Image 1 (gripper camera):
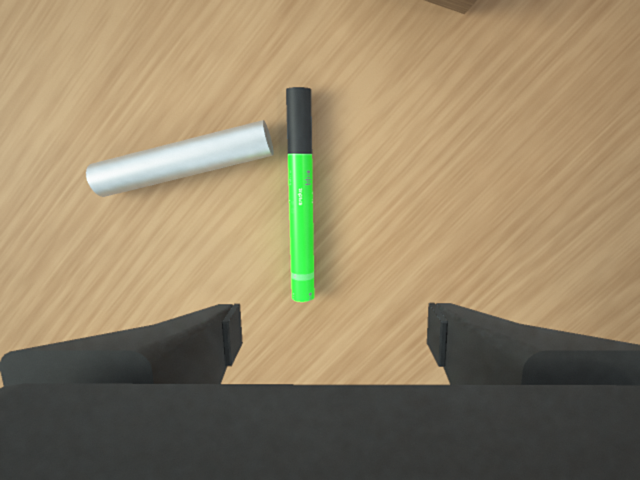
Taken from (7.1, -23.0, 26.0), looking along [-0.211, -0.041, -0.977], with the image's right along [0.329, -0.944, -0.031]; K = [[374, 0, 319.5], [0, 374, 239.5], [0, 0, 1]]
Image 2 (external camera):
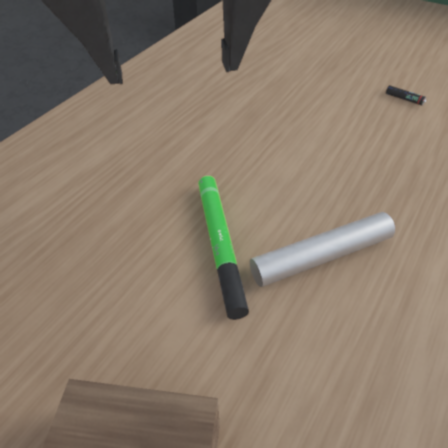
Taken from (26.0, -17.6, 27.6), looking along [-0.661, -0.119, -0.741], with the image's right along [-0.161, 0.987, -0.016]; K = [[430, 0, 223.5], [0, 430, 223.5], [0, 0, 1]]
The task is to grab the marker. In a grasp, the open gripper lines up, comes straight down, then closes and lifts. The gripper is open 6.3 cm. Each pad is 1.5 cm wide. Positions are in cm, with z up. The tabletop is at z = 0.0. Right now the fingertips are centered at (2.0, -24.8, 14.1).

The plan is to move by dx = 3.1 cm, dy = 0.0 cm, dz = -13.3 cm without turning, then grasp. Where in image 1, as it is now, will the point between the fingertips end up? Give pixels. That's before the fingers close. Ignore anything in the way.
(347, 197)

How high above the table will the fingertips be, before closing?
0.8 cm

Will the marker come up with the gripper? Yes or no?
No
